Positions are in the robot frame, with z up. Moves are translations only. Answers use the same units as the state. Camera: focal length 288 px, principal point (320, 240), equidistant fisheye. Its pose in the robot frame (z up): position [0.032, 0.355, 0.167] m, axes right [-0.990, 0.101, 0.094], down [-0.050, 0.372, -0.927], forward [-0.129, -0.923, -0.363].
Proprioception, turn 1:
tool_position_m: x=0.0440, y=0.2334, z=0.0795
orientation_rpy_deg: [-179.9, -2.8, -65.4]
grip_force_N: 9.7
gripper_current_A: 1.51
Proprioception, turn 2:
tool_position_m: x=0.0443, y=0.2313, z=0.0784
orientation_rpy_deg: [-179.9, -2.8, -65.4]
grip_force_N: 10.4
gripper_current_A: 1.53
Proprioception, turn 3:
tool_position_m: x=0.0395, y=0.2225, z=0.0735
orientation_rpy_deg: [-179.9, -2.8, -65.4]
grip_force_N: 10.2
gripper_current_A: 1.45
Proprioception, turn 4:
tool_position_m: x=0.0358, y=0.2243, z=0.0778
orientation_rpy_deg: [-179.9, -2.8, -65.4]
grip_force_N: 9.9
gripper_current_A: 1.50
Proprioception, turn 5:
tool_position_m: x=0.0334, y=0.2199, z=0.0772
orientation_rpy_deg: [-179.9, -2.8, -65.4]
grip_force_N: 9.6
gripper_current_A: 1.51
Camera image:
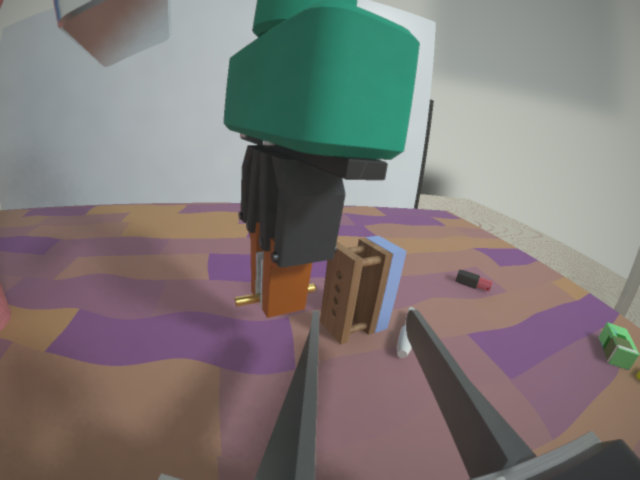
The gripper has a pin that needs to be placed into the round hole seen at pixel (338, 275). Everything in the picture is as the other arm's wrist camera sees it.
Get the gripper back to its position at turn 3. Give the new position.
x=0.0395, y=0.2225, z=0.0735

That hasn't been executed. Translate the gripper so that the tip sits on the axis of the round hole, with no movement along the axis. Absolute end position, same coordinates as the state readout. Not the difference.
x=0.0349, y=0.2166, z=0.0798
